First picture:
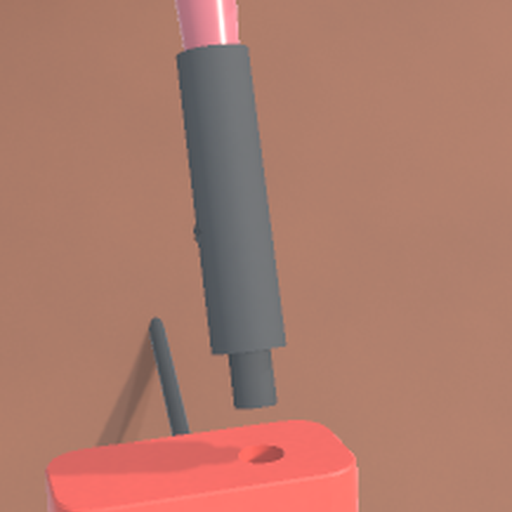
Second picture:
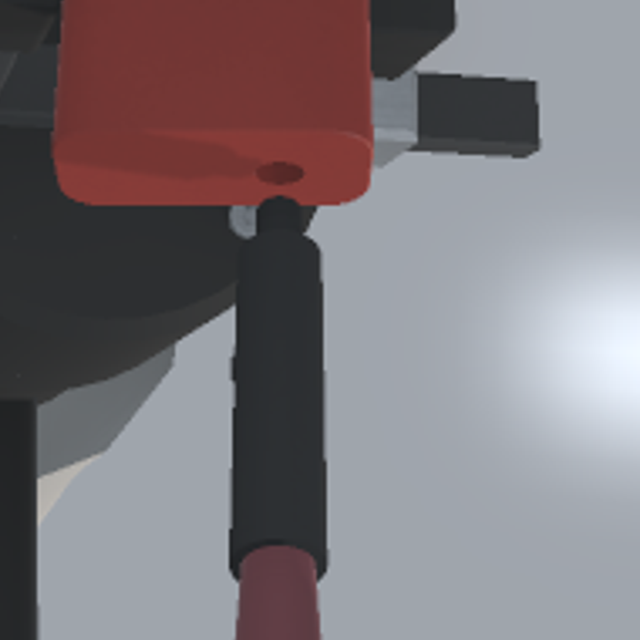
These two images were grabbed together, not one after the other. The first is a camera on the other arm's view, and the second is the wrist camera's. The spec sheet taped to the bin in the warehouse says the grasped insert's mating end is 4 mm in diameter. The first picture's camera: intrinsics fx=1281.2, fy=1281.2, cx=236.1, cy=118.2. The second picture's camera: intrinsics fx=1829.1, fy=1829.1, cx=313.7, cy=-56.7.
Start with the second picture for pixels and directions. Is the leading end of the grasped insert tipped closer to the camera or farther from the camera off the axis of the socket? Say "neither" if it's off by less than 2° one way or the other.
farther
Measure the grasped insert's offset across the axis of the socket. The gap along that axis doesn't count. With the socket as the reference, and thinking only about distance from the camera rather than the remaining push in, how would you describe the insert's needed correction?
Further from the camera
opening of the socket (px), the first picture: (261, 454)
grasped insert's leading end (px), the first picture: (256, 406)
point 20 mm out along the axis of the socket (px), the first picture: (251, 239)
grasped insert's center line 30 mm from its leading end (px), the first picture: (216, 86)
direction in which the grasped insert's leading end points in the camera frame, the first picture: [0.12, 0.98, -0.15]
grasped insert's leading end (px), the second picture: (279, 211)
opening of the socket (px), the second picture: (279, 173)
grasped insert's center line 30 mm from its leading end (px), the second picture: (278, 524)
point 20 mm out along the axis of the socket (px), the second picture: (279, 398)
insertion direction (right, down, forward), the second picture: [-0.01, -0.83, 0.56]
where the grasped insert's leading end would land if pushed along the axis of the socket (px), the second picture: (279, 167)
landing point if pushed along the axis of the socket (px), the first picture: (258, 449)
